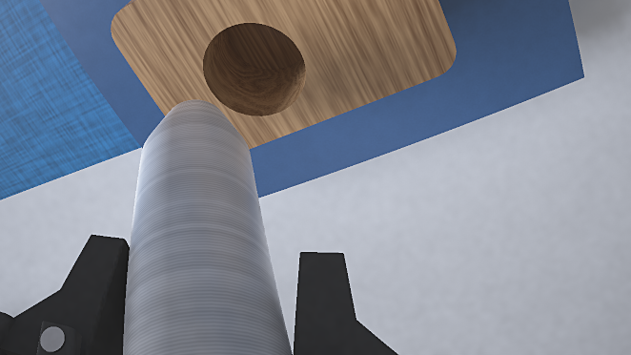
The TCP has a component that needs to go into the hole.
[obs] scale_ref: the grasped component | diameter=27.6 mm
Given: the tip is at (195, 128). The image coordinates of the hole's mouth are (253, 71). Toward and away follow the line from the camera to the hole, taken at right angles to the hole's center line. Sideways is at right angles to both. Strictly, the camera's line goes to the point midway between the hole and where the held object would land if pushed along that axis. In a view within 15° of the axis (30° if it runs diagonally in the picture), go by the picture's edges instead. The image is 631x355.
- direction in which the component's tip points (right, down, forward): [-0.29, -0.47, 0.83]
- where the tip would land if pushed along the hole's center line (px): (208, 100)
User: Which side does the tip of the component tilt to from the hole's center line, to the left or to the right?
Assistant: left
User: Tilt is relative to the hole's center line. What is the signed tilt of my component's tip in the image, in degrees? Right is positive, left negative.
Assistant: -13°
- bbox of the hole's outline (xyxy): [203, 22, 305, 116]
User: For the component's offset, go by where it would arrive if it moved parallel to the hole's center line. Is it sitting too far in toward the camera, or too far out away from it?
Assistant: Too far out away from it
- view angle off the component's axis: 32°
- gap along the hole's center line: 14.7 mm
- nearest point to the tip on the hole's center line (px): (243, 98)
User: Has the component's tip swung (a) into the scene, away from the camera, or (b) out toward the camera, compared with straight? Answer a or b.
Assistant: a
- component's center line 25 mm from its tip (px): (196, 185)
